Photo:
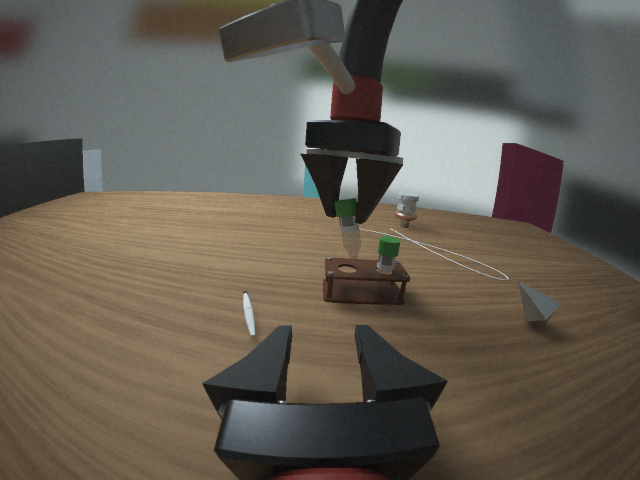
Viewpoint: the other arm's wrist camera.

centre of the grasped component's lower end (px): [354, 259]
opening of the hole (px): [347, 268]
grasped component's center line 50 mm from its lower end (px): [346, 209]
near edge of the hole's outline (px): [346, 272]
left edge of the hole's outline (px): [337, 266]
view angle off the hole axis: 65.7 deg
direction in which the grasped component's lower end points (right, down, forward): [0.18, 0.97, 0.17]
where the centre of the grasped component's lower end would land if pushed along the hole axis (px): [353, 269]
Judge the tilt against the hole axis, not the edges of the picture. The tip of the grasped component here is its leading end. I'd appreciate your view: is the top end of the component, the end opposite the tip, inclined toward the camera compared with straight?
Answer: No
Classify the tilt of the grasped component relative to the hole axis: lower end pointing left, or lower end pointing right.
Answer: right
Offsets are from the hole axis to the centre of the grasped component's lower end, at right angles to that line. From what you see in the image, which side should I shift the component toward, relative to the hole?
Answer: The left
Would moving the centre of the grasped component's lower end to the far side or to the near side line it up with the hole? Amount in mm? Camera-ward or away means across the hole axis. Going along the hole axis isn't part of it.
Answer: Can't tell exactly from this view: probably between 5.0 mm to the near side and 6.0 mm to the far side. I'd look again from closer, or from another side.
